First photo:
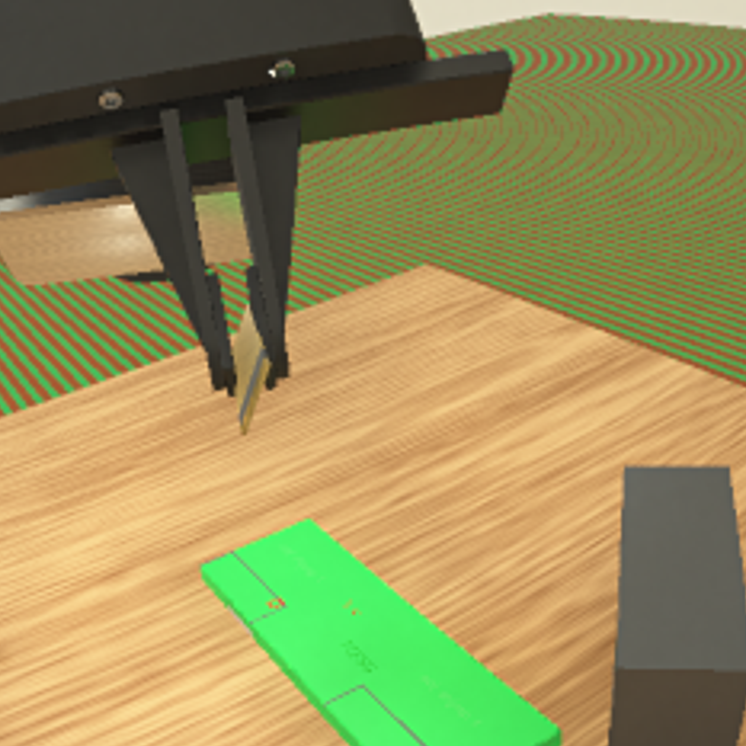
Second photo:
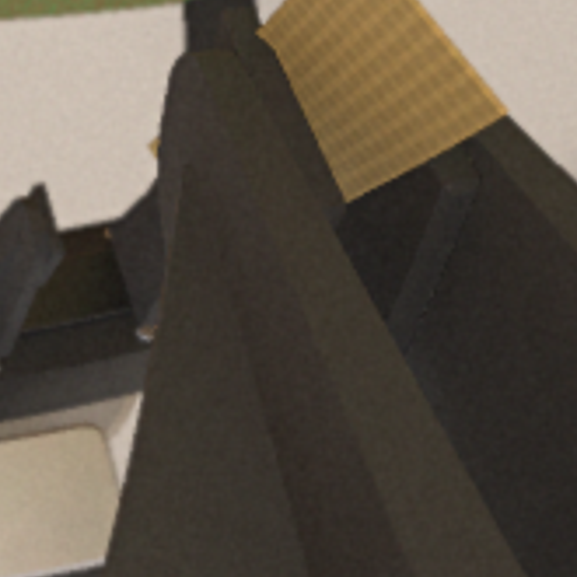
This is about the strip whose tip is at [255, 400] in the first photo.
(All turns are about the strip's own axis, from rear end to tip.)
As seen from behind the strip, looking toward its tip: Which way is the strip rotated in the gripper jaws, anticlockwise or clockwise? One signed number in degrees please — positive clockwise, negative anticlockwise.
-28
